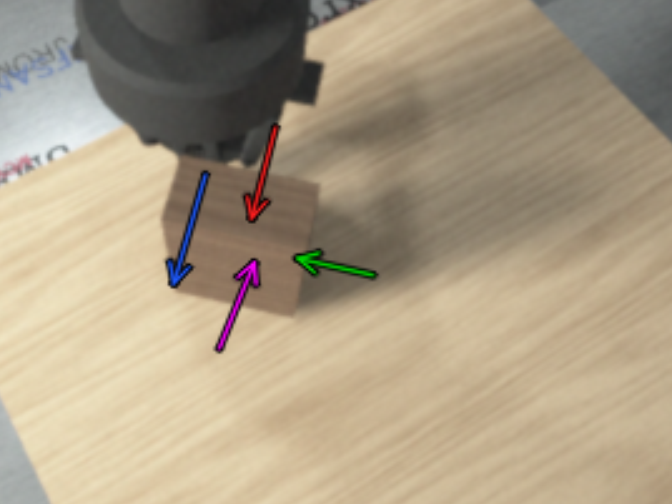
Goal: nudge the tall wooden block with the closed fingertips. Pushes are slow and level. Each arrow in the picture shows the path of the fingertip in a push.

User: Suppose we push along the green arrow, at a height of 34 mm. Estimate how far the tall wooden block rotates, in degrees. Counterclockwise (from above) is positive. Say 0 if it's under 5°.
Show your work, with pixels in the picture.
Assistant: The push goes from [373, 275] to [297, 258].
In the picture, it goes mostly left.
The center of mass is at [241, 242].
The push's line passes through the center of mass.
Pushing left, through the center of mass, slides it with almost no turn.
Answer: 0
